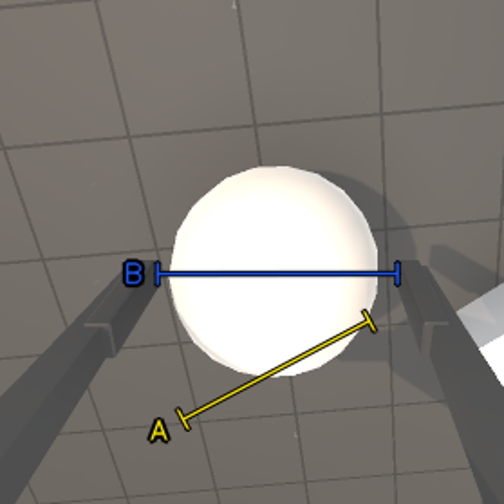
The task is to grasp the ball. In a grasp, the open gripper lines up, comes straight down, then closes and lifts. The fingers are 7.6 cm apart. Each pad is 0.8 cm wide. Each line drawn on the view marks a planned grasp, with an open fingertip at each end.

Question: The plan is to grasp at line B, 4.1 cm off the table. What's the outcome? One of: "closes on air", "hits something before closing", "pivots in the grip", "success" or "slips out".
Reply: success
